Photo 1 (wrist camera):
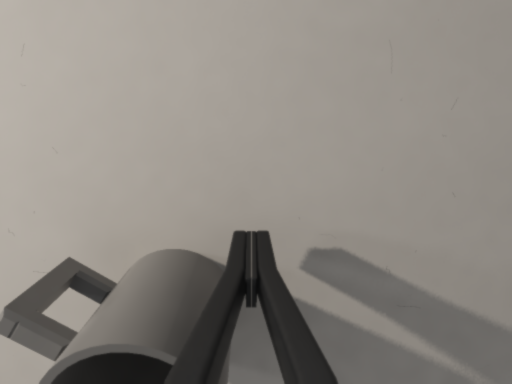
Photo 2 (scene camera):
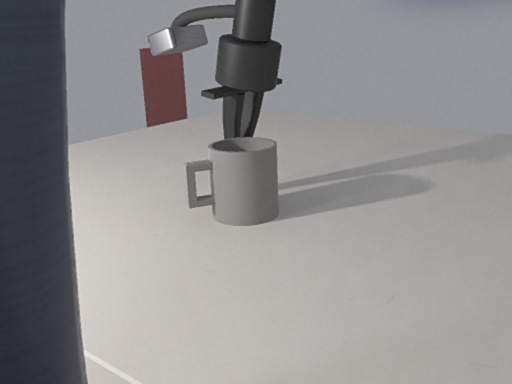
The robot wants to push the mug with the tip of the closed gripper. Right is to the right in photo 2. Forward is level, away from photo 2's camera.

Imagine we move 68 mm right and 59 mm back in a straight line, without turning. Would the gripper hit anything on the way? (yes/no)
yes
